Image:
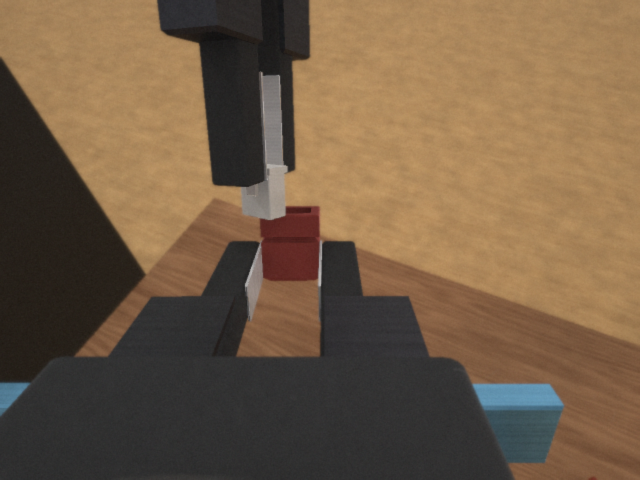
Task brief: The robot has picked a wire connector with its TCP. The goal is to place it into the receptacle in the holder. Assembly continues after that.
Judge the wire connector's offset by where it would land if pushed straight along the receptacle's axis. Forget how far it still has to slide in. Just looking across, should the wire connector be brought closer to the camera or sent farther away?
farther away
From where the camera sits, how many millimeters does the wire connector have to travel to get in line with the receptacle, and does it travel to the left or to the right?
9.1 mm, to the right
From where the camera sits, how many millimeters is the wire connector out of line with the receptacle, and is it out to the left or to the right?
9.1 mm, to the left
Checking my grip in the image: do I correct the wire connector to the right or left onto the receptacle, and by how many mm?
Right, 9.1 mm
